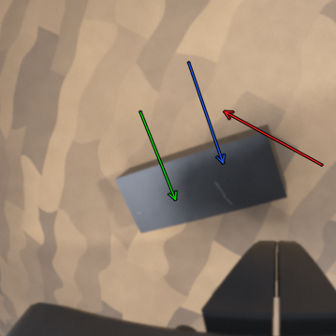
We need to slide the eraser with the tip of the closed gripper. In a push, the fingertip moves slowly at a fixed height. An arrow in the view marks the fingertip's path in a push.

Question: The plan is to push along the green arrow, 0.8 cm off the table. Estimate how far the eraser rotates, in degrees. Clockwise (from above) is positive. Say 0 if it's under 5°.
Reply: -33
